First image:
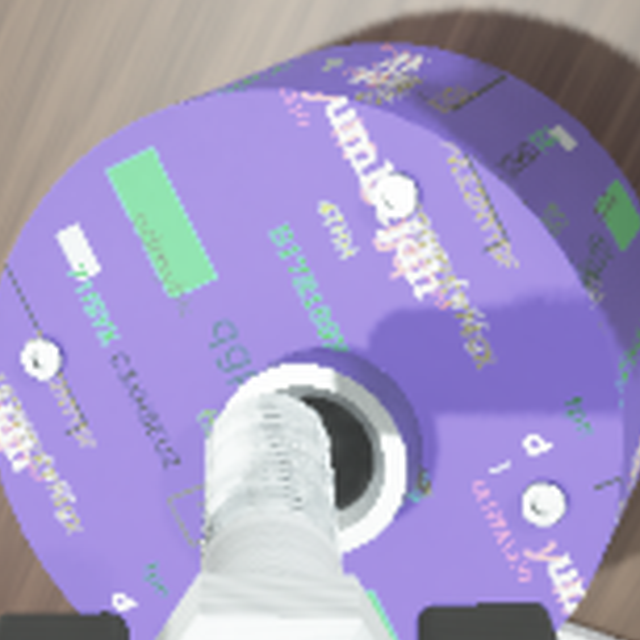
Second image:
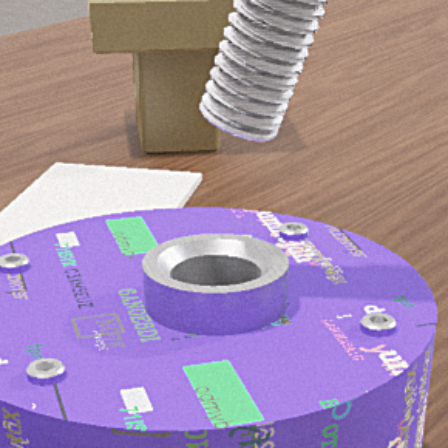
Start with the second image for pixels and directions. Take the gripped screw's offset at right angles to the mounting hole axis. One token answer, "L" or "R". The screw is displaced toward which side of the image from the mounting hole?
R
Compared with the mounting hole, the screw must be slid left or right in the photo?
Left
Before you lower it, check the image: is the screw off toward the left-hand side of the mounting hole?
No
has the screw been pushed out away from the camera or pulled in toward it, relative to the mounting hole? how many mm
pushed out away from the camera, 7.2 mm
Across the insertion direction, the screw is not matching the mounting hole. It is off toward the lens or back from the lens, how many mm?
Back from the lens, 7.2 mm.
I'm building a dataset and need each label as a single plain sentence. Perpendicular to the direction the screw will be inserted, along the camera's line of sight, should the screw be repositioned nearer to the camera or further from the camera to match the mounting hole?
It should be repositioned nearer to the camera.
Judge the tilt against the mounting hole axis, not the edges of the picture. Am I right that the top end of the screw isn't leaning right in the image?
No
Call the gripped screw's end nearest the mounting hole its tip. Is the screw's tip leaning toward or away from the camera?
It's leaning away from the camera.
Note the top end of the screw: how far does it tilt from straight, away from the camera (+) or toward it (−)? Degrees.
-5°
